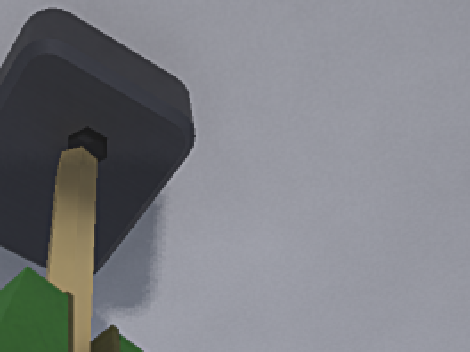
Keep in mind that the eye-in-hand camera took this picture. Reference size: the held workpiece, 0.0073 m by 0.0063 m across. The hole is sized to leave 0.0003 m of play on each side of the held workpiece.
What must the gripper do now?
Roll the held workpiece 13° counterclockwise, as seen from its back end. Move the held workpiece 0.002 m right and 0.002 m to the near side. Then push it straight in.
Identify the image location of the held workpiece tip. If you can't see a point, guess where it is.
[77, 163]
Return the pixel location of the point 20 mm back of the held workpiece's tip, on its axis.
[72, 228]
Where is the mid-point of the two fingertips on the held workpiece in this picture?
[70, 327]
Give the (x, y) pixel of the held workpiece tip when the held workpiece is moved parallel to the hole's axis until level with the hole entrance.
[77, 159]
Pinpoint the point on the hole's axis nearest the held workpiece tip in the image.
[86, 151]
